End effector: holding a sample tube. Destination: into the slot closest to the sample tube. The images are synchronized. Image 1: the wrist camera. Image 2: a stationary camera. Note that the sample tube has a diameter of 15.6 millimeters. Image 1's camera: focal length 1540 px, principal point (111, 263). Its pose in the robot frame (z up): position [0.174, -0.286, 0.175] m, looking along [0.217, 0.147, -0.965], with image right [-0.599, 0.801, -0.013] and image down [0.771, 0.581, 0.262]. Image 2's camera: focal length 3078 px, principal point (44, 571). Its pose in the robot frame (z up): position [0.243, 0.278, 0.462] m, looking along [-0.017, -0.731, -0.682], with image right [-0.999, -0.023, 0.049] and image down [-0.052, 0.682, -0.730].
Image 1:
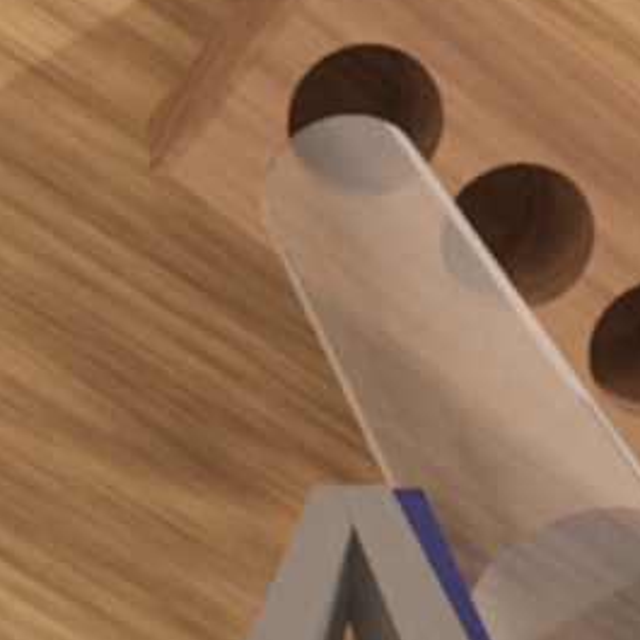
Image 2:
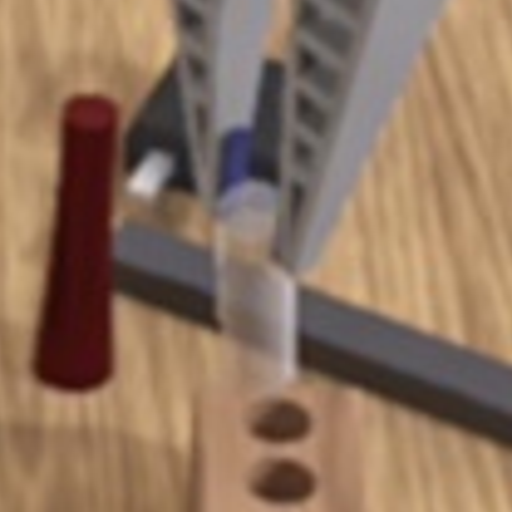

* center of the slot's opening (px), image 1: (365, 121)
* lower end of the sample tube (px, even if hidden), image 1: (338, 185)
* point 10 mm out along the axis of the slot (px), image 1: (380, 139)
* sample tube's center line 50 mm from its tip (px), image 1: (538, 528)
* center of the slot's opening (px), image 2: (277, 420)
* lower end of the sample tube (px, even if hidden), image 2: (258, 370)
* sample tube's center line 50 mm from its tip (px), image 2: (254, 234)
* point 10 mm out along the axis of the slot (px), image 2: (282, 386)
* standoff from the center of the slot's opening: 13.2 mm
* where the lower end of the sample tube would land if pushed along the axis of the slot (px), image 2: (252, 416)
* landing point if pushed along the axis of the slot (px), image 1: (321, 158)
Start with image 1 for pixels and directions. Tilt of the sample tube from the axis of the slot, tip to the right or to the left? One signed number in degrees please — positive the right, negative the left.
-9
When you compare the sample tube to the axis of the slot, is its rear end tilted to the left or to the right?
right
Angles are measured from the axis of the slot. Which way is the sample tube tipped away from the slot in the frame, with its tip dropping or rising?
rising
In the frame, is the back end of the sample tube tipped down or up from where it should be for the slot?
down
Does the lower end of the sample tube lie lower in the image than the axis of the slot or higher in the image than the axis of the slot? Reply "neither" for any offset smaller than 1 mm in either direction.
lower
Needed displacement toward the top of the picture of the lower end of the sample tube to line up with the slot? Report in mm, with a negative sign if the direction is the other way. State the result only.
3.9
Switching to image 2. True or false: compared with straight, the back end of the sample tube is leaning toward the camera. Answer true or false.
true
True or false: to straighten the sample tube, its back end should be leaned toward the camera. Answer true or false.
false
